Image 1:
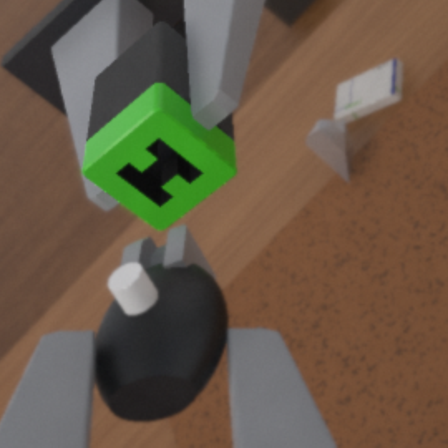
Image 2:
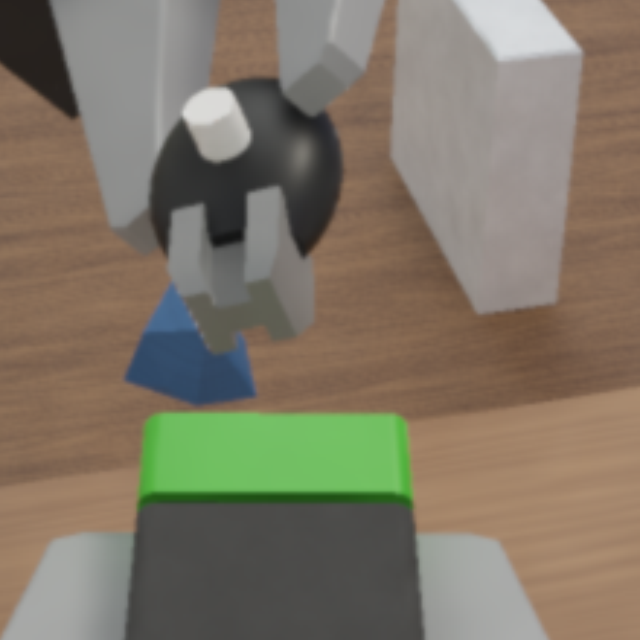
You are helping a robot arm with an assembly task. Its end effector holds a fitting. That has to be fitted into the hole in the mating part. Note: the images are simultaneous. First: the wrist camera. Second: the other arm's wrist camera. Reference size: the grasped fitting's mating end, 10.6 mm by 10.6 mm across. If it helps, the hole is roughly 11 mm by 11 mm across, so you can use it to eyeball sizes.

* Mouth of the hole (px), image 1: (159, 173)
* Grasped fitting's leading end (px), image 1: (172, 251)
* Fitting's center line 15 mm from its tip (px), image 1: (162, 320)
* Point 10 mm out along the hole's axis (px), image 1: (158, 211)
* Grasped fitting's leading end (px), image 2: (240, 317)
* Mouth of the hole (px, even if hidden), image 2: (275, 502)
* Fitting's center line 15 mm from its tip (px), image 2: (245, 202)
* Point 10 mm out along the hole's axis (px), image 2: (276, 411)
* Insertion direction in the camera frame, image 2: [0.01, 0.53, -0.85]
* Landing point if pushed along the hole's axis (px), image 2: (234, 504)
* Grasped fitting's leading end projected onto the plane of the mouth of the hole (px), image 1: (173, 163)
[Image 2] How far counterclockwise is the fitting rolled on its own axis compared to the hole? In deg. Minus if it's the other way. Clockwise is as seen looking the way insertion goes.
-19
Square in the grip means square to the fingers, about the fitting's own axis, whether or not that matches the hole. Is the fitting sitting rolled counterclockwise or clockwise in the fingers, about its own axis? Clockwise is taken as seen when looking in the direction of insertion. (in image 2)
Counterclockwise
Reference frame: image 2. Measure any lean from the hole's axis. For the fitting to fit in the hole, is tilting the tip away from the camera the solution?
No
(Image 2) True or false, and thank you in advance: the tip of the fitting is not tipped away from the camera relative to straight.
False
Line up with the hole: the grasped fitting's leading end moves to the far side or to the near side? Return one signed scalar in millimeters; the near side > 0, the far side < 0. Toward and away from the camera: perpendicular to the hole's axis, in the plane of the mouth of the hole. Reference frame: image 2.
0
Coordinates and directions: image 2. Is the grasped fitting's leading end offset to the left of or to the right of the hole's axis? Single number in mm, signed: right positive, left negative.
-3
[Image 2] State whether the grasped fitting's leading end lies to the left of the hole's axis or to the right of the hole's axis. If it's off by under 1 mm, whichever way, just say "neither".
Left
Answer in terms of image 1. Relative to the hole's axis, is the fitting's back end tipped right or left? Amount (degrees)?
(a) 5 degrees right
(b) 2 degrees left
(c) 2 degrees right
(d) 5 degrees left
d
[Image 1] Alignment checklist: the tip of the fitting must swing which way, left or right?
left
